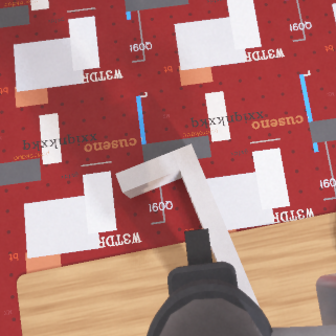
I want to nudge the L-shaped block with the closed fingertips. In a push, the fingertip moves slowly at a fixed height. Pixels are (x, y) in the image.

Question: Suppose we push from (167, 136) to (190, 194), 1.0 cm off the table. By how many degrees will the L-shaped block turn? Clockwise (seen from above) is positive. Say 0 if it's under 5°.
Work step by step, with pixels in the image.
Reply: In the image, it goes mostly down.
The center of mass is at (197, 214).
The push's line passes through the center of mass.
Pushing down, through the center of mass, slides it with almost no turn.
Answer: 0
